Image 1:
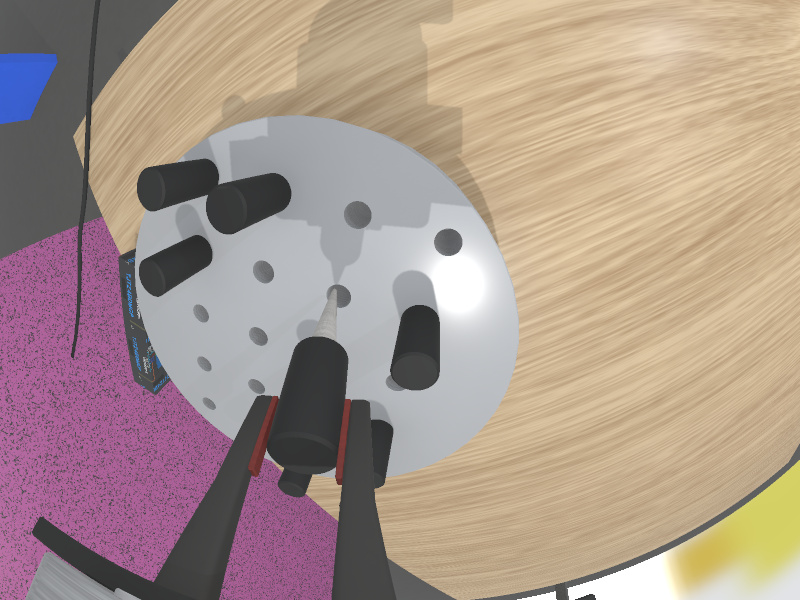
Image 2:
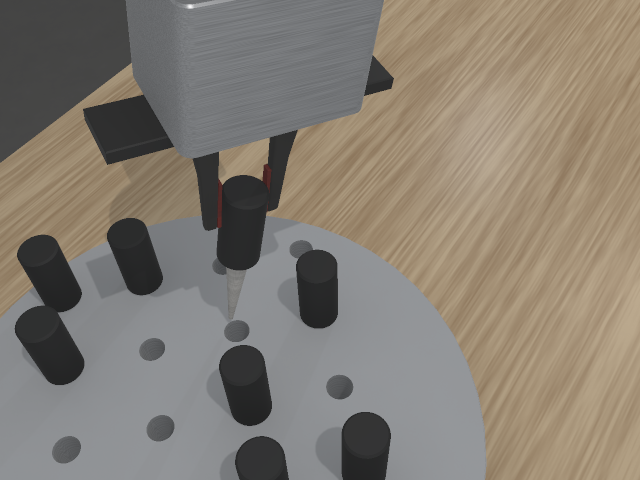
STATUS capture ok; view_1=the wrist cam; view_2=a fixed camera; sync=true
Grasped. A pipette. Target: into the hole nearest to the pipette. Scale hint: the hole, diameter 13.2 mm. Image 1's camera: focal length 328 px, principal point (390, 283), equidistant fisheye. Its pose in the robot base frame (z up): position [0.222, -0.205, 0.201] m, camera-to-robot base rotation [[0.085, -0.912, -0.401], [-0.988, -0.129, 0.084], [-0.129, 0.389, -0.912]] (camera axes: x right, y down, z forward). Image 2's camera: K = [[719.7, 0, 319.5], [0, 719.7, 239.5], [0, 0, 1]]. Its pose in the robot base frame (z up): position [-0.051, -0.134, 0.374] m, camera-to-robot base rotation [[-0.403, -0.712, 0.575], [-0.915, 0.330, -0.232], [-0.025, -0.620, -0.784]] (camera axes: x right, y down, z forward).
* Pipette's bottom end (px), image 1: (334, 290)
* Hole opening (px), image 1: (338, 296)
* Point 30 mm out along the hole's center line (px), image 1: (320, 325)
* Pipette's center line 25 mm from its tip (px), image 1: (328, 317)
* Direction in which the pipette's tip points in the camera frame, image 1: [-0.05, -0.44, 0.90]
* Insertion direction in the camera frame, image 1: [0.13, -0.39, 0.91]
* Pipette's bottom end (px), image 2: (230, 317)
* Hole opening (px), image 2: (236, 331)
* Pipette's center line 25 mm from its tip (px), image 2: (234, 289)
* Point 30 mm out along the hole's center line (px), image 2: (229, 298)
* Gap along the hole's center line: 5.3 mm
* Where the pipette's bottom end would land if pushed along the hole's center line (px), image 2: (232, 323)
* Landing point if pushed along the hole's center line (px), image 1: (337, 286)
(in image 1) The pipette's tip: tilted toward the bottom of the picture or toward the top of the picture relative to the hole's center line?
Up
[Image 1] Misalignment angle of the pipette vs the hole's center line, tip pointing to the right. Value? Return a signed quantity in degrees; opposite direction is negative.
-10.3
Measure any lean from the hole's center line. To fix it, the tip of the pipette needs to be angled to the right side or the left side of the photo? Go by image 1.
It needs to be angled to the right side.
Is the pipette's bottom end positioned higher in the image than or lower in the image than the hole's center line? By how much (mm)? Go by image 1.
5.5 mm higher
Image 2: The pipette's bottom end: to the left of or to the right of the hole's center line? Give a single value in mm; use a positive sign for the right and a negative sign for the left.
-1.5
